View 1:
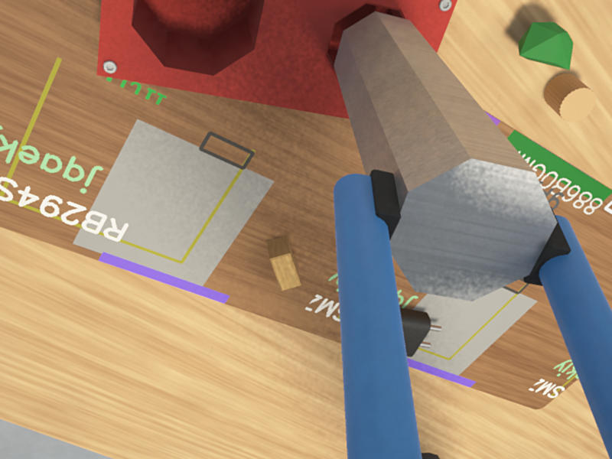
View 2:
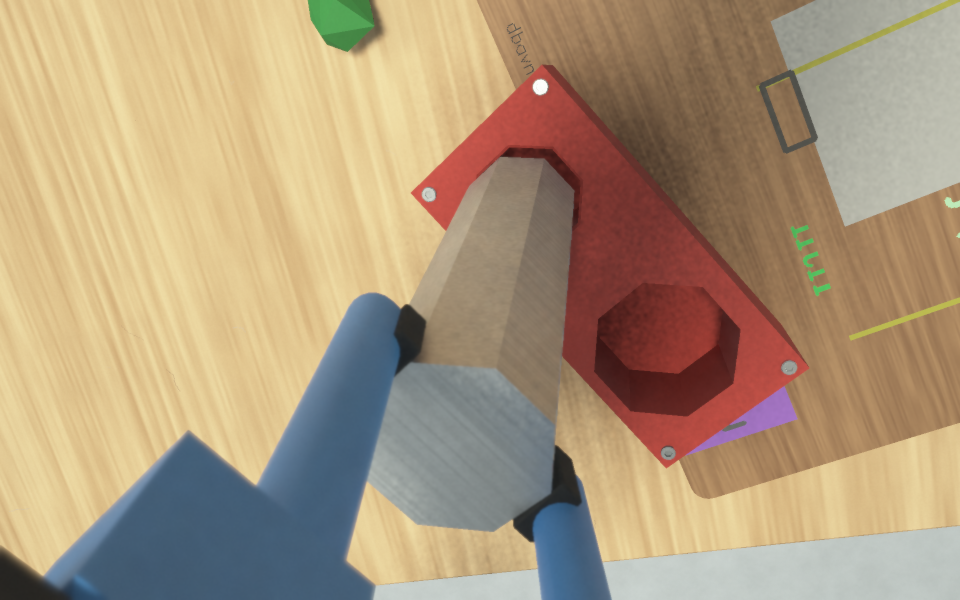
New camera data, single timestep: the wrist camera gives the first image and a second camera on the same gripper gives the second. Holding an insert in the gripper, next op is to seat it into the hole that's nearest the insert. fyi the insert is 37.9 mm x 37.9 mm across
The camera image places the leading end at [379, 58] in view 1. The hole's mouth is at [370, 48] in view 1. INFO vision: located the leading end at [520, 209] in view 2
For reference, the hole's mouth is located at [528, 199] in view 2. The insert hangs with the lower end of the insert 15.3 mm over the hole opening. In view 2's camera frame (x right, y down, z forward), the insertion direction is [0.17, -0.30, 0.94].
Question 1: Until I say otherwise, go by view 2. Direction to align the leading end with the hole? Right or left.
Right

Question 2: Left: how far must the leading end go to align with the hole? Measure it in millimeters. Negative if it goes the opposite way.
-1.1

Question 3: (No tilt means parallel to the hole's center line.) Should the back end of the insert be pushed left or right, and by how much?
Left, 1.7°

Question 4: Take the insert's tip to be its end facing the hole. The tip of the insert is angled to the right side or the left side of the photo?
It is angled to the left side.

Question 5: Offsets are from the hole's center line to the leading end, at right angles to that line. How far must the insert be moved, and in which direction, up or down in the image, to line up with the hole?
1.0 mm up

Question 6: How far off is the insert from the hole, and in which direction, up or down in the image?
1.0 mm down

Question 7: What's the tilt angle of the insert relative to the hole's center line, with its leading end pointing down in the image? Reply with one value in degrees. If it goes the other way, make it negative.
-8.1
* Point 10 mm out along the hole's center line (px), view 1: [375, 57]
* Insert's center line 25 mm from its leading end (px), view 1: [388, 75]
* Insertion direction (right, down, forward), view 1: [-0.15, -0.60, 0.78]
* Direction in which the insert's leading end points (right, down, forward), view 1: [-0.05, -0.52, 0.85]
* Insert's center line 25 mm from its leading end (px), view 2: [514, 232]
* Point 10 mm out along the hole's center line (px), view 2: [525, 204]
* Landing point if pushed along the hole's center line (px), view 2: [525, 202]
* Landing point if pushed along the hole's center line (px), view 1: [371, 45]
